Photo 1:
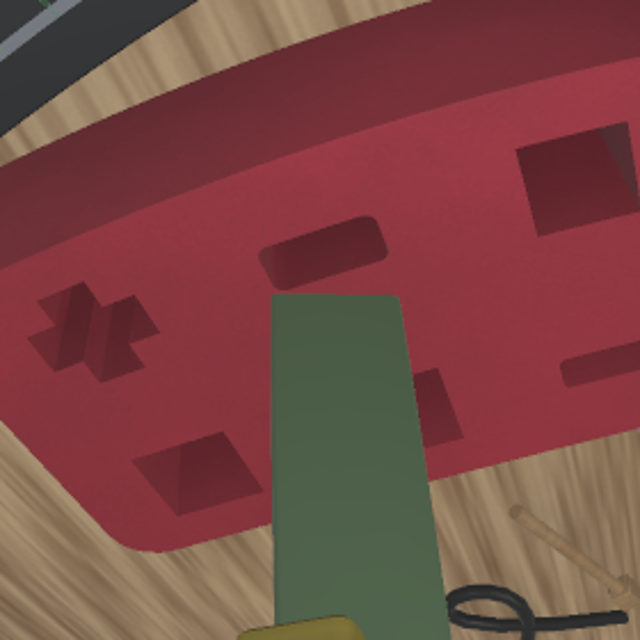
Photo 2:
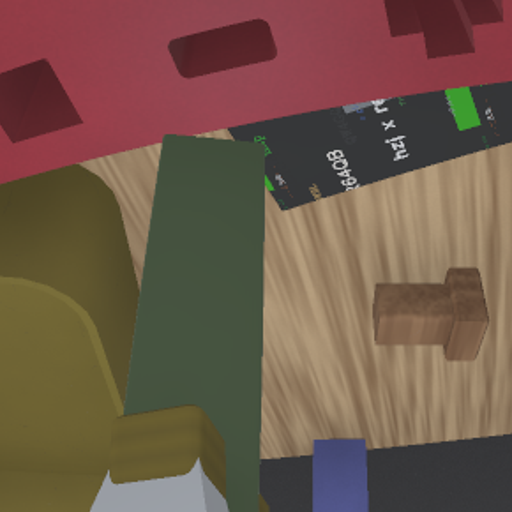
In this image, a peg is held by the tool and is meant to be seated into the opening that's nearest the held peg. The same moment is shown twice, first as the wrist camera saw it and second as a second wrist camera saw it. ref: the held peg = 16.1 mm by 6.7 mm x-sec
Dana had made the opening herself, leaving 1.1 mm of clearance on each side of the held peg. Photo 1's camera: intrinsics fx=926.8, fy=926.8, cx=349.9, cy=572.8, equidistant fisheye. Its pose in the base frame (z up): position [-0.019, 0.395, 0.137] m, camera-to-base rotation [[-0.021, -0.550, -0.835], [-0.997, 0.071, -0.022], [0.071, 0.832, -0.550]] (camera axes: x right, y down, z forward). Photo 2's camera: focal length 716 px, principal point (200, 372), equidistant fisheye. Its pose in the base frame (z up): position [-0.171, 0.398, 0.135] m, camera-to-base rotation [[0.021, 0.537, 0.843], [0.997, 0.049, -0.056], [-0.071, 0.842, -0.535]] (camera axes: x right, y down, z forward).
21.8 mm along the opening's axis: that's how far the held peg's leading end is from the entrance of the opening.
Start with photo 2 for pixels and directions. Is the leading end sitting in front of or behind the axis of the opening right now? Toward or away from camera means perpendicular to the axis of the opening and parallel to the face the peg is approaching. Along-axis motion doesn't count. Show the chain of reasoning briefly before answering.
Photo 2: leading end at (212, 153), opening at (222, 49)
Photo 1: leading end at (334, 314), opening at (323, 253)
Let g be the gap along the axis, d the offset away from photo 2's camera, and s the offset to the right in photo 2
s ≈ 0.0 mm
In photo 2 it looks 17.0 mm out along the axis: 0.53 g + 0.85 d = 17.0
In photo 1 it looks 7.9 mm out along the axis: 0.6 g - 0.8 d - 0.08 s = 7.9
Solving: g = 21.8 mm, d = 6.4 mm
Final answer: Behind
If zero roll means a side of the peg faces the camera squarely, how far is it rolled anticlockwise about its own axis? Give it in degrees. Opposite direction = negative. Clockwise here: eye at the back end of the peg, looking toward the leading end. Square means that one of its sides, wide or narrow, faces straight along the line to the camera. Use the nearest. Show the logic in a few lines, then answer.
Across its leading end, its midline runs from (162, 149) to (262, 159)
Square to the camera, that would run from (162, 150) to (262, 158)
So it's rolled about 1° clockwise
Final answer: -1
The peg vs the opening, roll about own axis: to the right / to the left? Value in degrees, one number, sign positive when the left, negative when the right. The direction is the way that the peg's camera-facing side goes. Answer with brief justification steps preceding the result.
Across its leading end, its midline runs from (162, 149) to (262, 159)
Matched to the opening, that would run from (165, 163) to (261, 144)
So it's rolled about 23° to the right
Final answer: -23
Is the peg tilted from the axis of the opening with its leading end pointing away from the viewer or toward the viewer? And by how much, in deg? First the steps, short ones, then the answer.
Leading end at (212, 153)
30 mm back along its center line: (200, 302)
If it were straight, that would be at (199, 300)
The difference has a component of 2.7 px away from the viewer
At about 4.62 px/mm, that's 2.7 / 4.62 = 0.6 mm
Its back end leans asin(0.6 / 30) = 1° that way, so its leading end points toward the viewer
Final answer: 1° toward
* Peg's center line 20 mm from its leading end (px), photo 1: (343, 428)
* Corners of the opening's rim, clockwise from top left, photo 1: (254, 250), (373, 212), (391, 257), (277, 293)
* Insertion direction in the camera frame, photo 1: [-0.07, -0.83, 0.55]
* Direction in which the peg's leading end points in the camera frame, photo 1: [-0.06, -0.82, 0.57]
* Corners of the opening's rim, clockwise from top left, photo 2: (164, 41), (266, 16), (279, 58), (182, 80)
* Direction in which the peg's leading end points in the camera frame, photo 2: [0.06, -0.85, 0.52]
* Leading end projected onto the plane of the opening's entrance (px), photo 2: (219, 78)
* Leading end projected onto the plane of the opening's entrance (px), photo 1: (325, 218)
